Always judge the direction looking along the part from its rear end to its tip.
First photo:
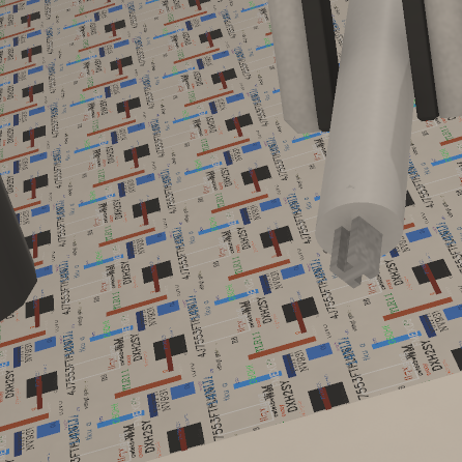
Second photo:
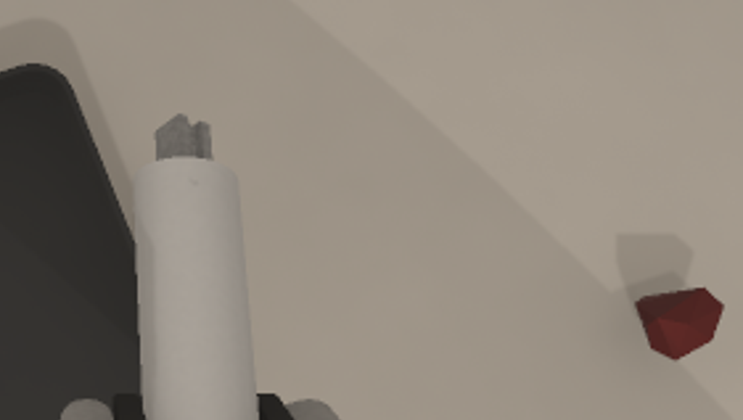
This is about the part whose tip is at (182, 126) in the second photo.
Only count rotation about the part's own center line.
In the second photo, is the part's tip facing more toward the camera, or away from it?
Away
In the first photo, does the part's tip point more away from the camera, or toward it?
Toward
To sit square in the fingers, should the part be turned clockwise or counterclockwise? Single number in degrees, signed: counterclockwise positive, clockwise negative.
+31
